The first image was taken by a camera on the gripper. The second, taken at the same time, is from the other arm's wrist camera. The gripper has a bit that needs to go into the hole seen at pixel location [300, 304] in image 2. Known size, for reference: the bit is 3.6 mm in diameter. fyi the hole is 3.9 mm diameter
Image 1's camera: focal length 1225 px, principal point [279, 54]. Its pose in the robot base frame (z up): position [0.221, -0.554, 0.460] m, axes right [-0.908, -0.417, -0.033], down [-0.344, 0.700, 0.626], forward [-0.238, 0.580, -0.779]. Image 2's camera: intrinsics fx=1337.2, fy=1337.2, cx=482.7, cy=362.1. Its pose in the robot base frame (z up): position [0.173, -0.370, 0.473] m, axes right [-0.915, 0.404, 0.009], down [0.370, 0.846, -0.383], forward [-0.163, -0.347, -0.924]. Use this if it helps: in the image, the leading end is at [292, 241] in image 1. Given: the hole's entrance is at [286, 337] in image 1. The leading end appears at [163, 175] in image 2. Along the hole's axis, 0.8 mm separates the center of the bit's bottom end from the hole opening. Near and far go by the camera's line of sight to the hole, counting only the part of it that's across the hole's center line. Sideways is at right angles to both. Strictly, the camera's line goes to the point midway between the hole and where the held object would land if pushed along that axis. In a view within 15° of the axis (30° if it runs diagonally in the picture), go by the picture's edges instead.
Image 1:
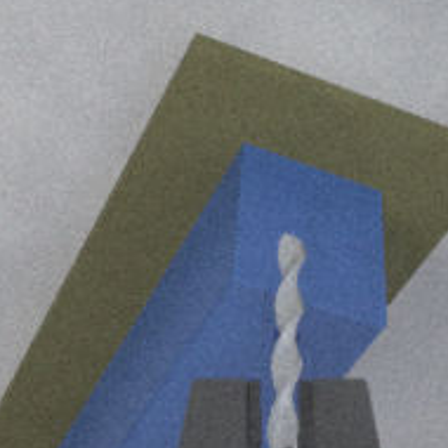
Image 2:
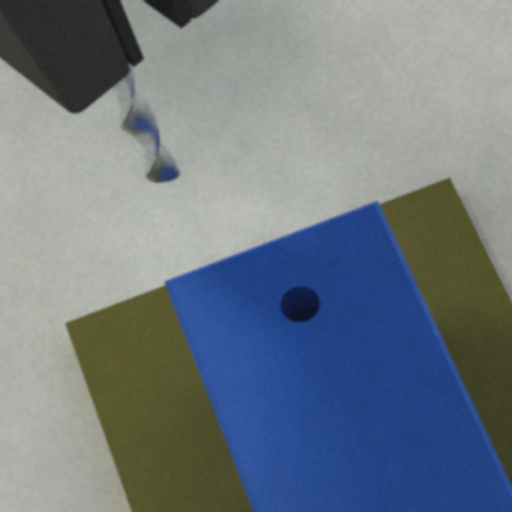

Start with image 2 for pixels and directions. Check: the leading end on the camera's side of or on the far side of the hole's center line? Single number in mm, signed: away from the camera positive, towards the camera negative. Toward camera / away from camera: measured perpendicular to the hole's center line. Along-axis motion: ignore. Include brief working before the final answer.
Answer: Image 2: leading end at [163, 175], hole at [300, 304]
Image 1: leading end at [292, 241], hole at [286, 337]
Let g be the gap along the axis, d the offset away from image 2's camera, and s the offset to the right in image 2
s ≈ -8.6 mm
In image 2 it looks 16.2 mm out along the axis: 0.44 g + 0.9 d + 0.07 s = 16.2
In image 1 it looks -11.9 mm out along the axis: 0.79 g - 0.55 d + 0.27 s = -11.9
Solving: g = 0.7 mm, d = 18.4 mm
=> 18.4

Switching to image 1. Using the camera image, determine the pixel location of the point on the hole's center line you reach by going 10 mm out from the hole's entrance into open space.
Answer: [284, 398]

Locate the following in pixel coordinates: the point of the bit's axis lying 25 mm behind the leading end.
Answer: [285, 401]

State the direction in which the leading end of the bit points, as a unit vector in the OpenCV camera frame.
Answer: [0.04, -0.59, 0.81]

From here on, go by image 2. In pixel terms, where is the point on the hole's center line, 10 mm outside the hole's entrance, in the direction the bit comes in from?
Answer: [287, 258]

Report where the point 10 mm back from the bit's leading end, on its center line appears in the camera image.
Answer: [136, 119]

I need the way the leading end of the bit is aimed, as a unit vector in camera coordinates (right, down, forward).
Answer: [0.03, 0.41, 0.91]

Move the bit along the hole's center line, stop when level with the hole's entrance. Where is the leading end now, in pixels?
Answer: [164, 179]

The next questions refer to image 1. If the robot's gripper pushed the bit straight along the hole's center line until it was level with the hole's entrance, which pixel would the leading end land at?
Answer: [293, 237]
